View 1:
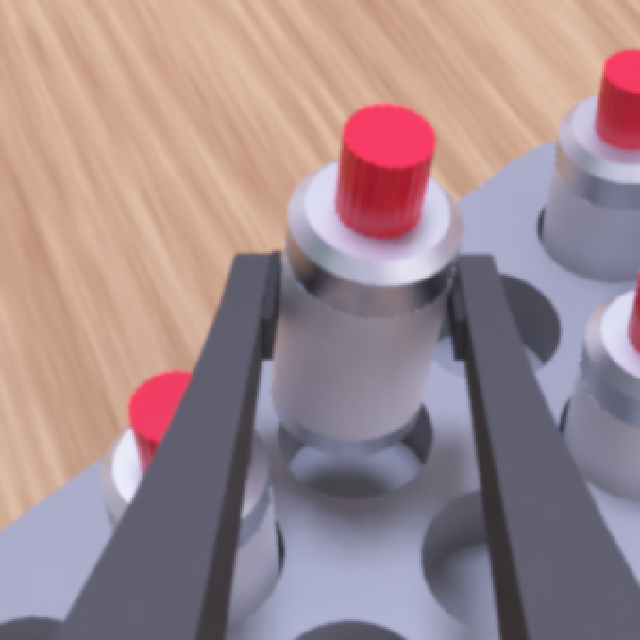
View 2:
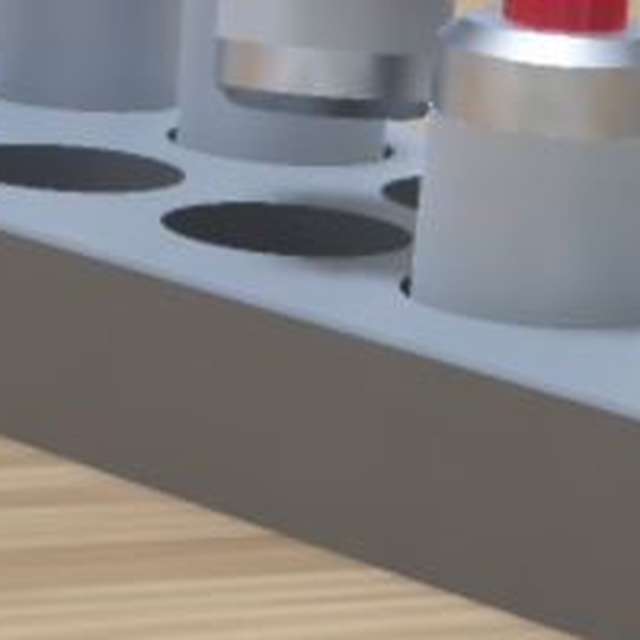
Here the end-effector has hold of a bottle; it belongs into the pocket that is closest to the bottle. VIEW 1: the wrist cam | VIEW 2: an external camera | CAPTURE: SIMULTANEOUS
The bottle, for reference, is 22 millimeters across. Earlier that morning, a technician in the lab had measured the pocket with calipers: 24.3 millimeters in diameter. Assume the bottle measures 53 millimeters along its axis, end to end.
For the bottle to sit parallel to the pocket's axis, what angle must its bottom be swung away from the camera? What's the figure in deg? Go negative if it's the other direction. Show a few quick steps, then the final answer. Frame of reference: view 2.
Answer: If it were straight, the bottle would be seen about 80° from end-on
It's seen about 86° from end-on
Its rear end leans 86 - 80 = 6° away from the camera, so its bottom points towards the camera
Answer: 6
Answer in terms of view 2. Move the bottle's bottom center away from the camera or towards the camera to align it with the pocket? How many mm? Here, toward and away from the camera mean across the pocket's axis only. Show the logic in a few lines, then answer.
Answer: View 2: bottom at (327, 110), pocket at (286, 228)
View 1: bottom at (345, 401), pocket at (355, 432)
Let g be the gap along the axis, d the offset away from view 2's camera, and s the offset to the right in view 2
s ≈ 2.8 mm
In view 2 it looks 11.2 mm out along the axis: 0.98 g + 0.2 d = 11.2
In view 1 it looks -1.5 mm across the axis (right is positive): 1.0 d - 0.06 s = -1.5
Solving: g = 11.7 mm, d = -1.3 mm
Answer: away, 1.3 mm
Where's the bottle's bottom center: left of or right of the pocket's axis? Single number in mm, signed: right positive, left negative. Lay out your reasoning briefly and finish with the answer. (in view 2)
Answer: Bottom at (327, 110), pocket at (286, 228)
Gap along the axis ≈ 11.8 mm
Pushed straight in, it lands at (315, 234)
Its miss has a component of 29.4 px right
Scale that way ≈ 10.48 px/mm
Offset = 29.4 / 10.48 = 2.8 mm
Answer: 2.8
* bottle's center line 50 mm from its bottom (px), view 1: (386, 153)
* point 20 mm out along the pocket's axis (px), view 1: (354, 352)
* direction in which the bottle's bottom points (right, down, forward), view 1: [-0.11, 0.65, 0.75]
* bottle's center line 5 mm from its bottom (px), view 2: (331, 56)
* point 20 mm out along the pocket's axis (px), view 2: (305, 17)
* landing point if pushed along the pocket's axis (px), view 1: (345, 446)
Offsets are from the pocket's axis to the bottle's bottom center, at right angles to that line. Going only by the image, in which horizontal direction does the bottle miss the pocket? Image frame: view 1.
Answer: Leftward
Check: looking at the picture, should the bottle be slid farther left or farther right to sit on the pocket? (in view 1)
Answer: Farther right
